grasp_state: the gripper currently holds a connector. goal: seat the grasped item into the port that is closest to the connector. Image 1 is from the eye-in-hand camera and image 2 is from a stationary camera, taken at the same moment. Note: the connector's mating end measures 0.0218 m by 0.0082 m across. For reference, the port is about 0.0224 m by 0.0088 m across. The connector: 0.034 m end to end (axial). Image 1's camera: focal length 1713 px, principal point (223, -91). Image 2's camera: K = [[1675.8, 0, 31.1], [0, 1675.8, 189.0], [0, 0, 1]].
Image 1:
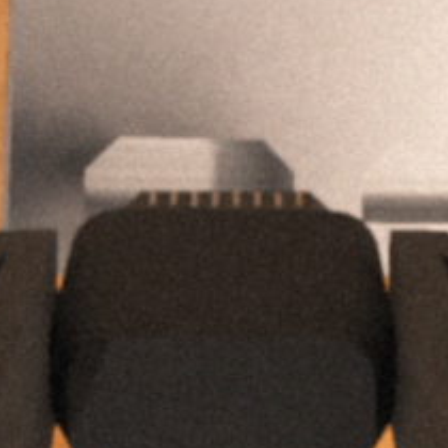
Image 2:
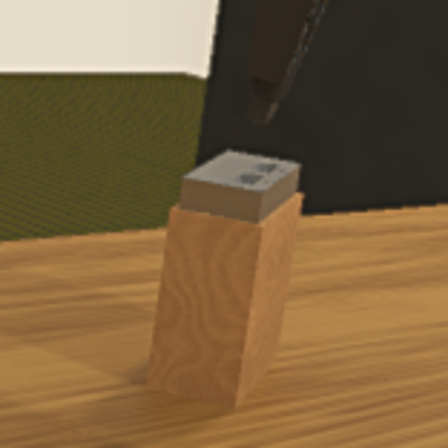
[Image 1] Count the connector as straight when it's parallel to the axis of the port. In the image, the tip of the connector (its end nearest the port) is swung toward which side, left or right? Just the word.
right
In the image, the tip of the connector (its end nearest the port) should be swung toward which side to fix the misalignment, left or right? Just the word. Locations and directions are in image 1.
left
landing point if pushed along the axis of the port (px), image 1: (189, 188)
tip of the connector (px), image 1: (226, 232)
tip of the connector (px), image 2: (260, 115)
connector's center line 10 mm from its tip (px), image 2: (268, 92)
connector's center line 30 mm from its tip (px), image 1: (222, 387)
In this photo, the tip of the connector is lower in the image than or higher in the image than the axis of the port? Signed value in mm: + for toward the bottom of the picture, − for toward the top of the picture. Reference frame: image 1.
+0.9
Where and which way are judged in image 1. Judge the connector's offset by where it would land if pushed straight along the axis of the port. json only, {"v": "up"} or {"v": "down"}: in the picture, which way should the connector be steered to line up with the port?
{"v": "up"}
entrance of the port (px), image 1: (190, 180)
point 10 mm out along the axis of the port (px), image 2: (252, 154)
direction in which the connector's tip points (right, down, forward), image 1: [0.01, -0.20, 0.98]
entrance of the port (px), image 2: (248, 178)
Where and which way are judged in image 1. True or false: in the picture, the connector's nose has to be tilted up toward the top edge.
False
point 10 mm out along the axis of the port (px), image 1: (203, 195)
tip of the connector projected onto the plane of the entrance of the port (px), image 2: (250, 179)
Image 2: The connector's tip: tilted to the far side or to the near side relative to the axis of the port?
far side
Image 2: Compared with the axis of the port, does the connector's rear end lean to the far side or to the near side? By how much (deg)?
near side, 11°
